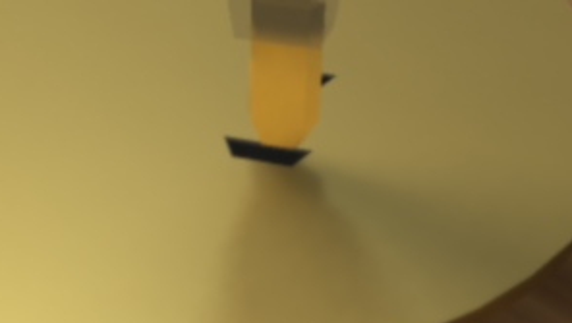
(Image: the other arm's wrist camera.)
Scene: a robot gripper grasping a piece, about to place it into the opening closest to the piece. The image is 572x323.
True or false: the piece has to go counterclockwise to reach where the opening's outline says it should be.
True.
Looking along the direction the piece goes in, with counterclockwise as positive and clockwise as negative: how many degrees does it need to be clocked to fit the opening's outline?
4°
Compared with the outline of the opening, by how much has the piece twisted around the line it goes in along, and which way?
Clockwise, 4°.
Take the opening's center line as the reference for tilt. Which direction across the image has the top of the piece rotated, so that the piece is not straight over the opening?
Left
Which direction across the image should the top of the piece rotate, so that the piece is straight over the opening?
Right
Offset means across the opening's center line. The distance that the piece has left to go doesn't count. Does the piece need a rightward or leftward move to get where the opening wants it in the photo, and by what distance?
Leftward, 1.4 mm
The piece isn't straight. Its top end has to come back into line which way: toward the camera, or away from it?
toward
